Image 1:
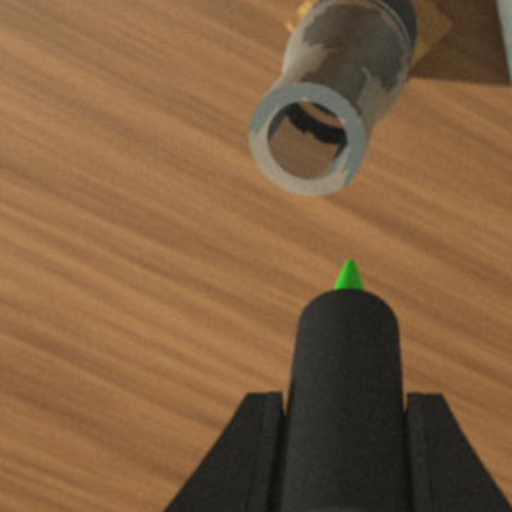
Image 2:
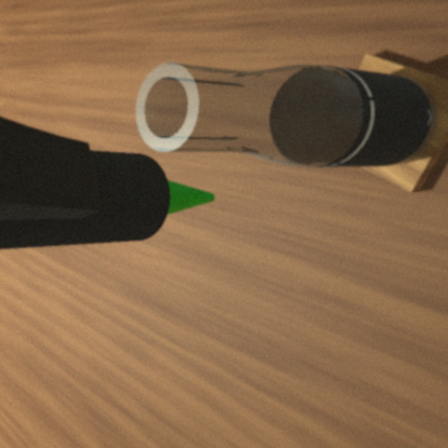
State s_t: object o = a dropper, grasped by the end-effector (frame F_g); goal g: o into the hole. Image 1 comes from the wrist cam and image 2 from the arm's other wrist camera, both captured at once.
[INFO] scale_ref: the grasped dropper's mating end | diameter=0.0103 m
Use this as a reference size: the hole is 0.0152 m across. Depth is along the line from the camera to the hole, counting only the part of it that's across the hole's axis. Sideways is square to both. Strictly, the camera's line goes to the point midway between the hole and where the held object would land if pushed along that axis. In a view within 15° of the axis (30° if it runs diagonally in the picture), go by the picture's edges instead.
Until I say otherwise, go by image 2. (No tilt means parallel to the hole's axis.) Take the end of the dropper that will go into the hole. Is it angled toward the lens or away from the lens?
Away from the lens

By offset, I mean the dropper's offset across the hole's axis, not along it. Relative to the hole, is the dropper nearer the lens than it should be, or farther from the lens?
Nearer

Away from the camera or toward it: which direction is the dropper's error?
Toward the camera.

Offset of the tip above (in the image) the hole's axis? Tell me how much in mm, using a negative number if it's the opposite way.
-21.2

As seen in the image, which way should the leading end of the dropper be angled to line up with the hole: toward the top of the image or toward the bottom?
top

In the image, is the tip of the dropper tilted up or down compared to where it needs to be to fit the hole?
down
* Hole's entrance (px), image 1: [307, 141]
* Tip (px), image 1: [350, 264]
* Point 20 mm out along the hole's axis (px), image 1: [285, 182]
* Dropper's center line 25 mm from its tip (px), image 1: [348, 332]
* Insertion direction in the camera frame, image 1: [0.10, -0.52, 0.85]
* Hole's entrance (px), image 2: [165, 107]
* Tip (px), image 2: [211, 197]
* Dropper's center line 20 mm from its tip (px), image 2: [152, 197]
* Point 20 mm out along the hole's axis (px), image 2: [101, 103]
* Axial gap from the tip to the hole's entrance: 0.3 mm
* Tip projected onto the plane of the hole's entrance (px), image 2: [211, 197]
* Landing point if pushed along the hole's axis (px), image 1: [350, 263]

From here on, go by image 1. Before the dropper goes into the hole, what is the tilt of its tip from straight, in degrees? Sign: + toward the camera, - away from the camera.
-2°
